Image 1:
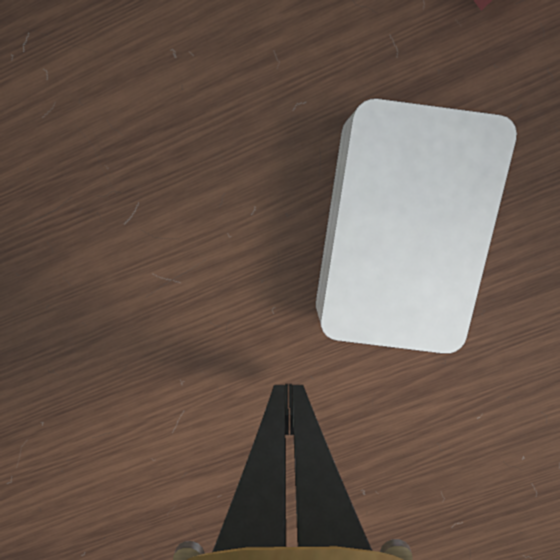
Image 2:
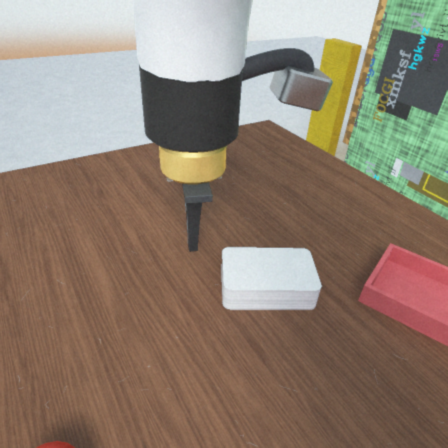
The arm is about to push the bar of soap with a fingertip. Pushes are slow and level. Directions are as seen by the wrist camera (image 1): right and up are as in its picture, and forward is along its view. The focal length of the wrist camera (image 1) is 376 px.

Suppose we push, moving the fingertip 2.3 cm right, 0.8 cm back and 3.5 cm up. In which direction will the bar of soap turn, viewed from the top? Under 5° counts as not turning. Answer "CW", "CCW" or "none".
none

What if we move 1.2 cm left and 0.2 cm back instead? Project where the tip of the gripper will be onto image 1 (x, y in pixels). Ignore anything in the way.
(258, 393)
